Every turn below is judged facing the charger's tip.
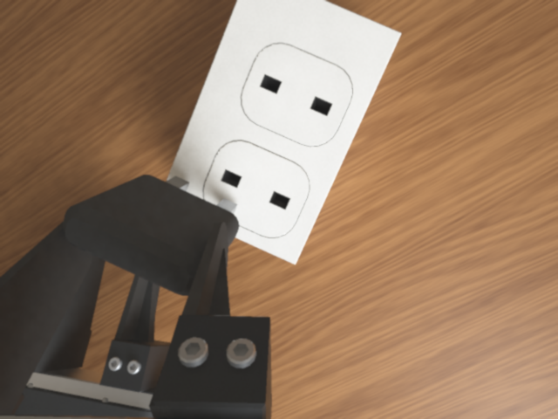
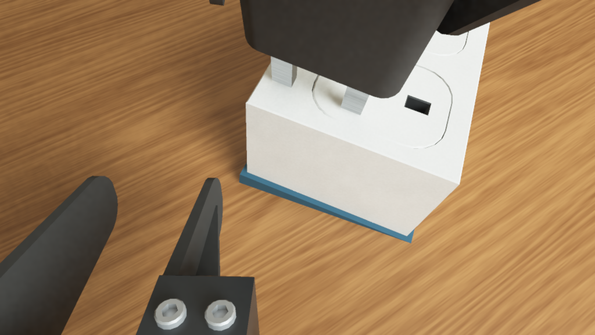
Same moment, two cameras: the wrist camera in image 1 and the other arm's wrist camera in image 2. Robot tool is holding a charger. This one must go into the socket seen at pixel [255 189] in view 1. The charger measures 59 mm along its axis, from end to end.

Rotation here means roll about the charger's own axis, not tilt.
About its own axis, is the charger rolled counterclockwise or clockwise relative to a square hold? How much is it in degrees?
counterclockwise, 22°
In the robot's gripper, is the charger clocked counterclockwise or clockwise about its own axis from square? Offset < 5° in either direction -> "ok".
counterclockwise
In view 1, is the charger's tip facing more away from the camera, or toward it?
away
